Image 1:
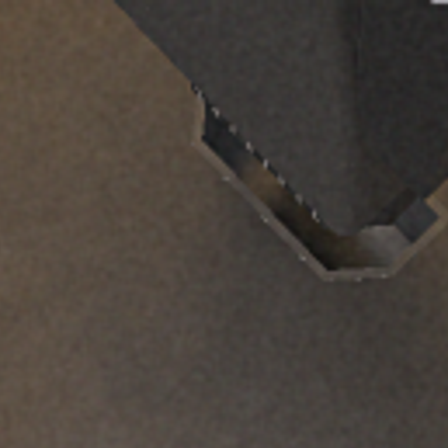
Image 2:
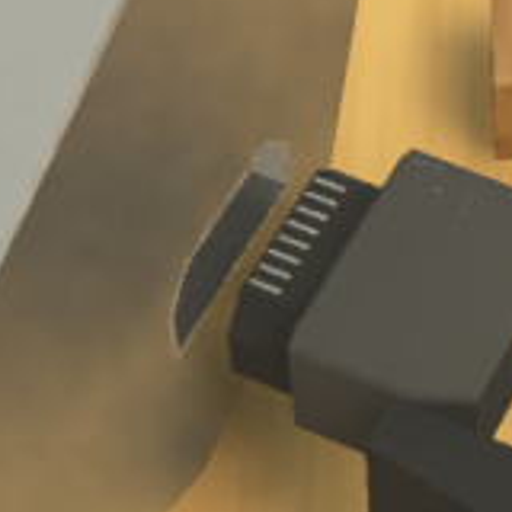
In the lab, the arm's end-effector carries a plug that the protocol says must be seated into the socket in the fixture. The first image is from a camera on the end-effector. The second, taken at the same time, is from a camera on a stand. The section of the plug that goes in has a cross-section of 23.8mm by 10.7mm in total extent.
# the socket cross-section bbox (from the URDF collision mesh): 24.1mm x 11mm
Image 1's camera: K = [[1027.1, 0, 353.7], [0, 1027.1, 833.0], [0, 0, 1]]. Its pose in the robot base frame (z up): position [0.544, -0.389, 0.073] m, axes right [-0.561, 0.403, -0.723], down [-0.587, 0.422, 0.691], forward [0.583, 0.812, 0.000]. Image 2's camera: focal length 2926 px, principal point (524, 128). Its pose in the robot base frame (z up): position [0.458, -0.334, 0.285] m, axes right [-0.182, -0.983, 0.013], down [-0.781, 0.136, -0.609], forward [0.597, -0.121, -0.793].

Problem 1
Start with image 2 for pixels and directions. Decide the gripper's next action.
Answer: It's lined up and straight, so push it straight in.
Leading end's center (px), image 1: (303, 119)
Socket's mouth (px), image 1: (307, 164)
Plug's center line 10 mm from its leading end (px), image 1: (296, 29)
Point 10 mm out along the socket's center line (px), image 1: (302, 86)
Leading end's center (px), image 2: (281, 256)
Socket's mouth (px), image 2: (230, 236)
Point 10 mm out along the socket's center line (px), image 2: (314, 270)
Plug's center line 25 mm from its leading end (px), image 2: (496, 343)
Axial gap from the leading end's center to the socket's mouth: 6.1 mm
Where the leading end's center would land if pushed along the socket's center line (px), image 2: (230, 236)
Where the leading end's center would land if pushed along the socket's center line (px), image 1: (306, 165)
